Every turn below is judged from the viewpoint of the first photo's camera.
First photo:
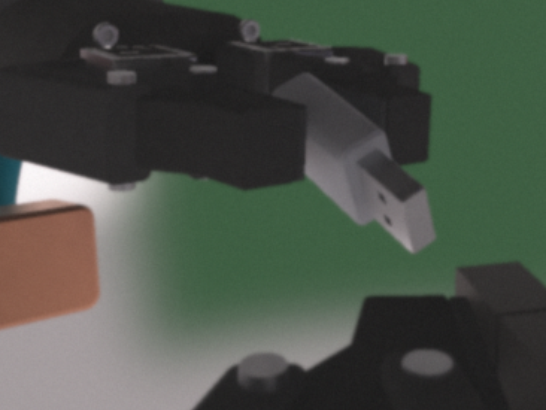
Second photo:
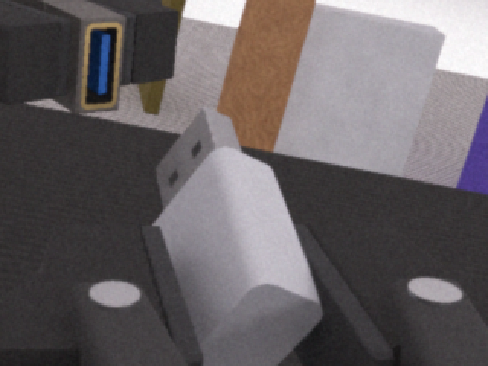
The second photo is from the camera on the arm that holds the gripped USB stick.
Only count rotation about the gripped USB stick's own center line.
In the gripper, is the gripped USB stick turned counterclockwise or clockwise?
counterclockwise

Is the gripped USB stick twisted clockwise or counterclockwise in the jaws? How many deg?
29° counterclockwise
